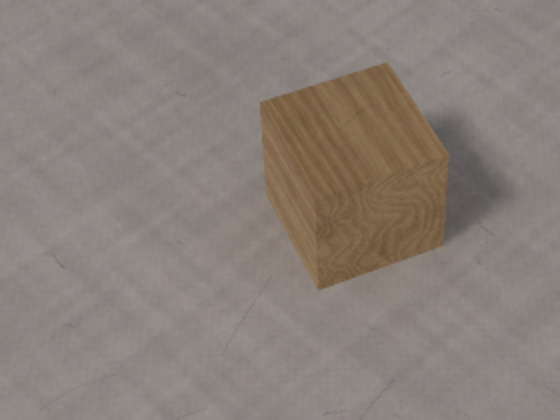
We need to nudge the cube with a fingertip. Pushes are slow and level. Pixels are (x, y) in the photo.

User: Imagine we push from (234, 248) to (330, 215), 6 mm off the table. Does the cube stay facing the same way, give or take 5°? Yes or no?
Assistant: Yes

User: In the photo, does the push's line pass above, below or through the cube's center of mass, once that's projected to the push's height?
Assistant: Through it

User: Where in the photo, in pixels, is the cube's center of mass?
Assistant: (353, 175)
